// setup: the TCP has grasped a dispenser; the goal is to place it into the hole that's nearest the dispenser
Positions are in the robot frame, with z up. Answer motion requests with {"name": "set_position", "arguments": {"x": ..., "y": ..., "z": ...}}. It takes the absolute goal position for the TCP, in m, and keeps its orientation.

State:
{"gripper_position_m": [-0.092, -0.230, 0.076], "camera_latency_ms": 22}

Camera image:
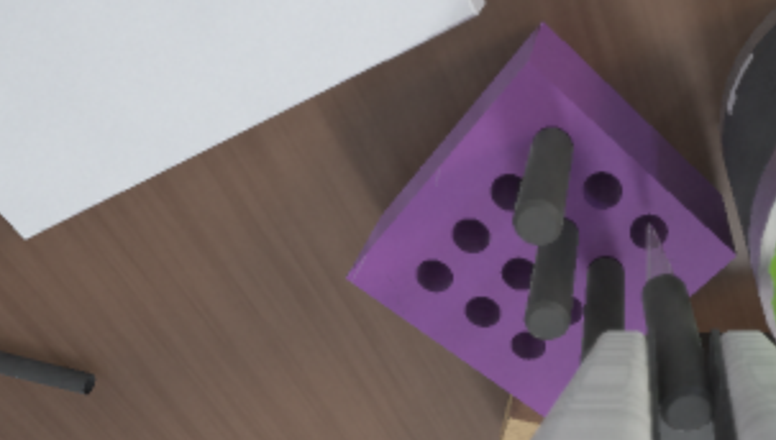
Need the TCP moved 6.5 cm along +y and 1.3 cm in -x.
{"name": "set_position", "arguments": {"x": -0.105, "y": -0.165, "z": 0.076}}
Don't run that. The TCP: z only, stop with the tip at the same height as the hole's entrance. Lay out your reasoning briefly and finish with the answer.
Now at [-0.092, -0.230, 0.076]
Move by [0.000, 0.000, -0.004]
x: -0.092 + 0.000 = -0.092
y: -0.230 + 0.000 = -0.230
z: 0.076 - 0.004 = 0.072
Answer: {"name": "set_position", "arguments": {"x": -0.092, "y": -0.230, "z": 0.072}}
